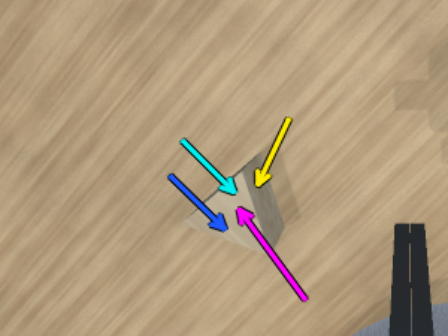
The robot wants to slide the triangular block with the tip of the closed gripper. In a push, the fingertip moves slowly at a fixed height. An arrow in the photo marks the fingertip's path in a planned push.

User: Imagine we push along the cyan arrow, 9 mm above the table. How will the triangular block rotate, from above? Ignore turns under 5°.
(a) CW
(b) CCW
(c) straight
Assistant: c
